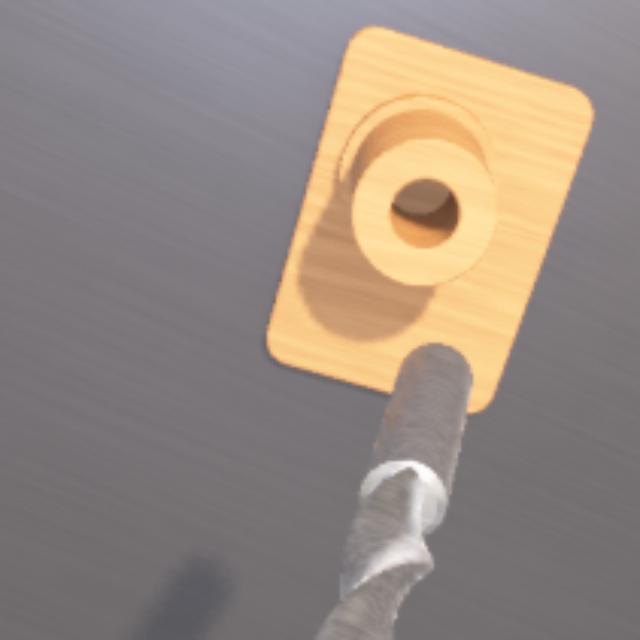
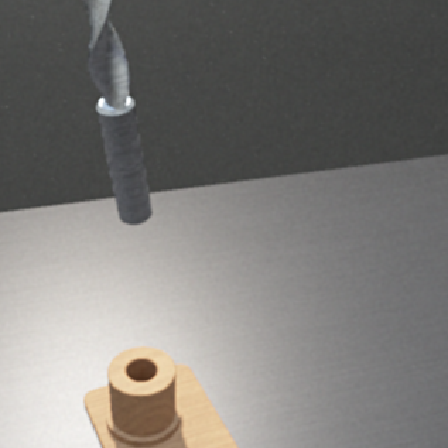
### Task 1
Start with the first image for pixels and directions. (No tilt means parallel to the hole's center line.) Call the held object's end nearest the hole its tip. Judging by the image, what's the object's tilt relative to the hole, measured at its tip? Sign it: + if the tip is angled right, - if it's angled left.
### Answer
9°
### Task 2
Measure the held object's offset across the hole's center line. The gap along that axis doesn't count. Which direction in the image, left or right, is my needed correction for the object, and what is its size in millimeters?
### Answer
Right, 1.9 mm
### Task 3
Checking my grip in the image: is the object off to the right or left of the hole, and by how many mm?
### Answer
Left, 1.9 mm
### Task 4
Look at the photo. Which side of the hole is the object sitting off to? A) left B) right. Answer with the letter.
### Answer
A
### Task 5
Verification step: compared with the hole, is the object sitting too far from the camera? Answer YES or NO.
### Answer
YES
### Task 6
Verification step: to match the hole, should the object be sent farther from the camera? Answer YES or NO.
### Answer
NO
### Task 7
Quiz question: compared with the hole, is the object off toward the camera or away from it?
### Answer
Away from it
